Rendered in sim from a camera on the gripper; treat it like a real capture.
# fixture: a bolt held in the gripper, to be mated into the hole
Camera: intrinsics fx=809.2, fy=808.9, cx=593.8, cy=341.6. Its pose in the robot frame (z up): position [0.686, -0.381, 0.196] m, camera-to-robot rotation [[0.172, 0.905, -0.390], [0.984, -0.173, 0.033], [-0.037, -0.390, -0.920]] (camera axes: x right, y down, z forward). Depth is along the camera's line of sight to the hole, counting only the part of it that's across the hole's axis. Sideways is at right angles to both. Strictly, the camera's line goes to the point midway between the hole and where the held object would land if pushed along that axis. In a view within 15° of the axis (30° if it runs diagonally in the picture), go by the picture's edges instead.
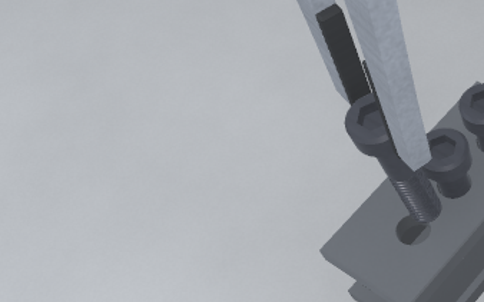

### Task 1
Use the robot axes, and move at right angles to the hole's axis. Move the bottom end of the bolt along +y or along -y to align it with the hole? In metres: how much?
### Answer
-y, 0.004 m
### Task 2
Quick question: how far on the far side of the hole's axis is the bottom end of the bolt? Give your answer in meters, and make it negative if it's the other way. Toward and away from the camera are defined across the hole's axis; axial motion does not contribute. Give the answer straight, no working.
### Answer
0.002
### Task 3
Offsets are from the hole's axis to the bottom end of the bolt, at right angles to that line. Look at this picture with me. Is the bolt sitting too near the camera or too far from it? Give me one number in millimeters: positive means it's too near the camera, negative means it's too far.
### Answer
-2 mm
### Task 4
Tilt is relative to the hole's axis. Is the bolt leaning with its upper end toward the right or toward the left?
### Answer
Its upper end is leaning toward the left.
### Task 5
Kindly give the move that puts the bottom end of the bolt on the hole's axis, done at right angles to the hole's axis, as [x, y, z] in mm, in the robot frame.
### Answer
[2.9, -4.2, 0.0]
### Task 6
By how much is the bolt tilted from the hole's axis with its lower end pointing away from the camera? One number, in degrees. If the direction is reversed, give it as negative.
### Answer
1
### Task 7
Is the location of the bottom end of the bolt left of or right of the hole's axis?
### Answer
Right
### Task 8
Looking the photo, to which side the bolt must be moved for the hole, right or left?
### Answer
Left
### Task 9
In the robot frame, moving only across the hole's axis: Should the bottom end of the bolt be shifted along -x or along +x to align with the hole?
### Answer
+x
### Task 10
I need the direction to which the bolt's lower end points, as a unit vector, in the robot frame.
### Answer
[-0.03, 0.06, -1.00]
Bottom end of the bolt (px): (426,209)
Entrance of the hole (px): (413,229)
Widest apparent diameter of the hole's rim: 36 px
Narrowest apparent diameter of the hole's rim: 30 px
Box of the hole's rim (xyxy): [395, 214, 431, 245]
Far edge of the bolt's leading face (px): (420,197)
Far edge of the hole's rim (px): (407,215)
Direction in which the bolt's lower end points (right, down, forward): [0.09, 0.35, 0.93]
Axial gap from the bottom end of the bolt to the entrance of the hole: 0.003 m
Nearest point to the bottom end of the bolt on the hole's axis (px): (410,222)
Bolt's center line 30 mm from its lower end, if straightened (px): (393,131)
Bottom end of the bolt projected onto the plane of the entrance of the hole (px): (429,216)
